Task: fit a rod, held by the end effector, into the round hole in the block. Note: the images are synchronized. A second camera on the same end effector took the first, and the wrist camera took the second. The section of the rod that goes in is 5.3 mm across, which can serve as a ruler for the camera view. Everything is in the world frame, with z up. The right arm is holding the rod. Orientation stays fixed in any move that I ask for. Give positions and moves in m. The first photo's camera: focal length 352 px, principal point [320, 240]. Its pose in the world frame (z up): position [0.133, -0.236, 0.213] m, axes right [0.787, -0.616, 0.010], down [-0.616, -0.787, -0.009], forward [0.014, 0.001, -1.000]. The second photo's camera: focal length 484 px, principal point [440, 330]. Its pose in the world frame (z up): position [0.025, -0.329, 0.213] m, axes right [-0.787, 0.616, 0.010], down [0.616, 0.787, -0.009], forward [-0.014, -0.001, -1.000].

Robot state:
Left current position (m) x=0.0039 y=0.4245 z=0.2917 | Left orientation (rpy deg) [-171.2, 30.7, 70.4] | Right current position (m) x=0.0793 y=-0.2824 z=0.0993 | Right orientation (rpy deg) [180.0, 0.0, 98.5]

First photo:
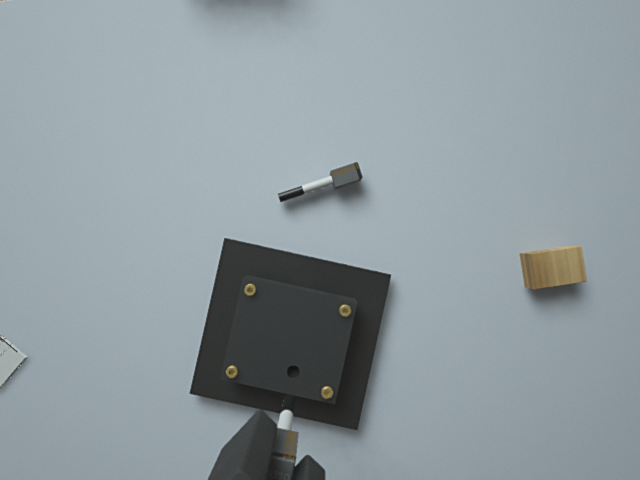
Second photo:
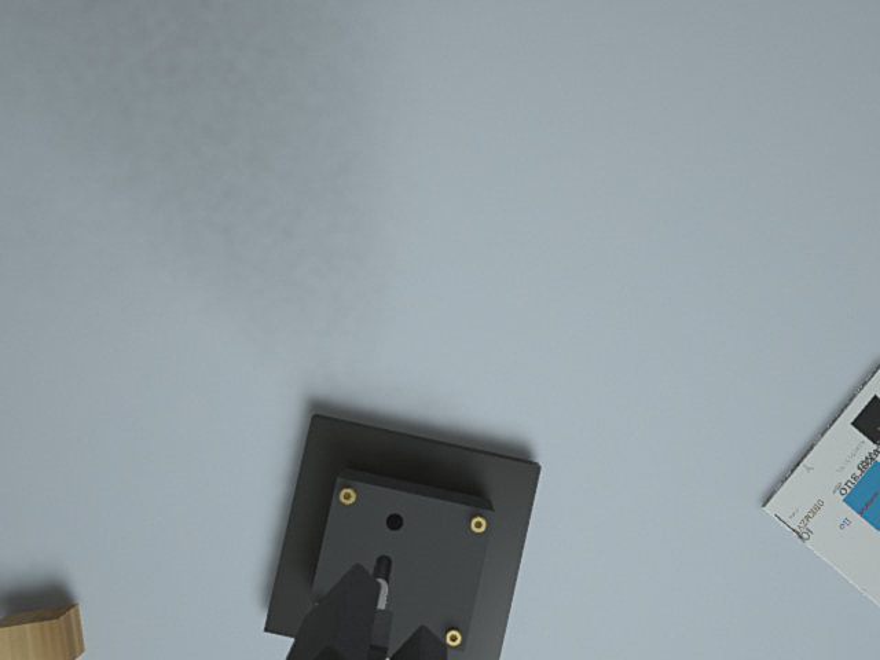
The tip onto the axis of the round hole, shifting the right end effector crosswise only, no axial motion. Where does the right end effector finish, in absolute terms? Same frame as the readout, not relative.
x=0.0789 y=-0.2820 z=0.0993
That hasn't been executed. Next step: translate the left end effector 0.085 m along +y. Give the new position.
x=0.0039 y=0.5095 z=0.2917
